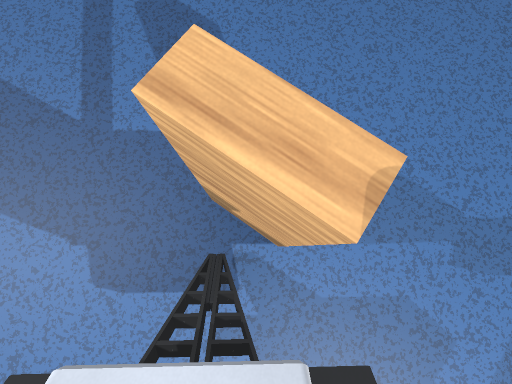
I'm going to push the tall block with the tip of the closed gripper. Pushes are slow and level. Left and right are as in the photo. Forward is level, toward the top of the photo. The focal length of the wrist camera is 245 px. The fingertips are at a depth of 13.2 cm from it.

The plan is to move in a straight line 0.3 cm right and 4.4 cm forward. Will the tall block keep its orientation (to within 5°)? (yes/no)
no

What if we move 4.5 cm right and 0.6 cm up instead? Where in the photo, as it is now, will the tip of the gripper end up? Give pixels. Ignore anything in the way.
(302, 258)

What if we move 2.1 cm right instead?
(256, 257)

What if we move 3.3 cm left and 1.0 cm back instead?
(154, 277)
